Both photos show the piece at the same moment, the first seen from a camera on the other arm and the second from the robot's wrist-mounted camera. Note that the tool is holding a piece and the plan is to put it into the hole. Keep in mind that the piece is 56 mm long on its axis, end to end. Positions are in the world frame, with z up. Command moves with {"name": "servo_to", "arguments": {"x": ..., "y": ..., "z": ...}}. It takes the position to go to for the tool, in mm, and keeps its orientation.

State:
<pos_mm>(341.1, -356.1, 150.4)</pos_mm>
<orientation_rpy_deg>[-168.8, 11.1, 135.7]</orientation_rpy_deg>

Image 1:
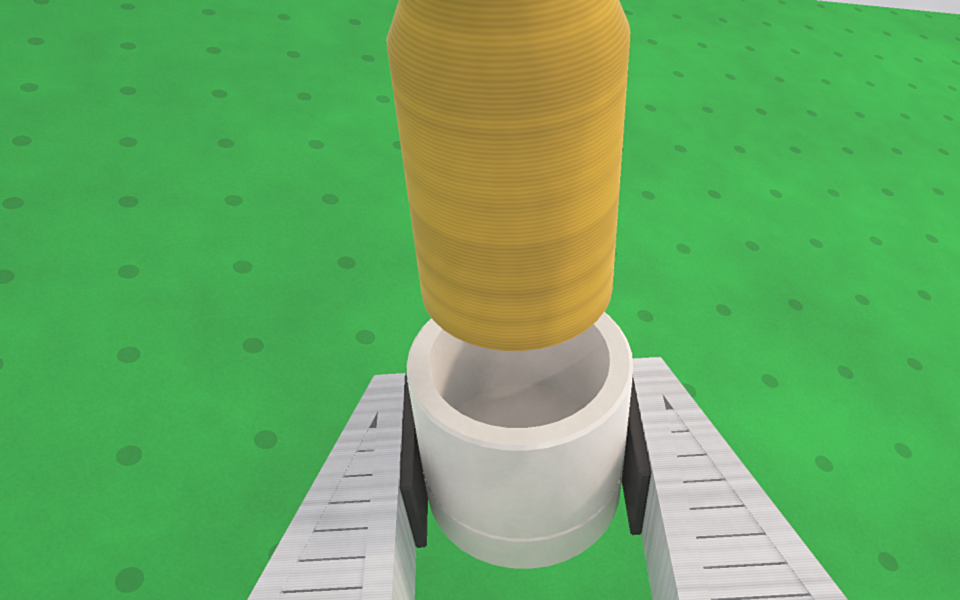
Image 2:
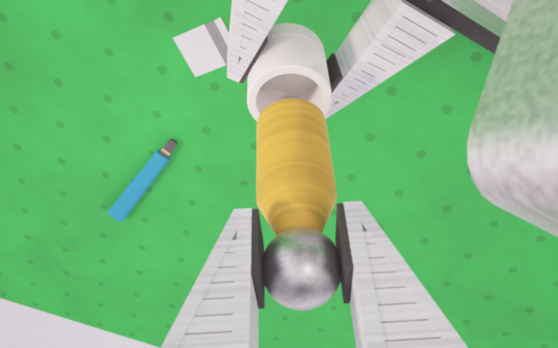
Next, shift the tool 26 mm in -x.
{"name": "servo_to", "arguments": {"x": 315.1, "y": -356.1, "z": 150.4}}
